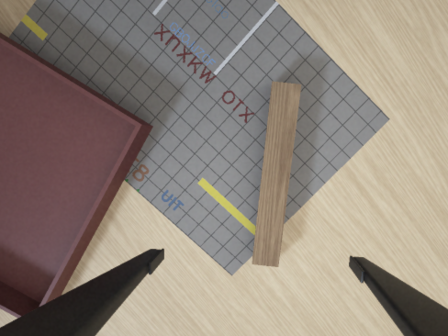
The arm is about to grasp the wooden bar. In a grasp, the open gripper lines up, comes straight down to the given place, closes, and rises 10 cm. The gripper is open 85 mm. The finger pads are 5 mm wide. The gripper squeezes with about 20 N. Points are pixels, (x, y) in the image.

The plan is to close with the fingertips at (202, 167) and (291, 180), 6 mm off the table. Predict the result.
It's held firmly, and lifts cleanly.
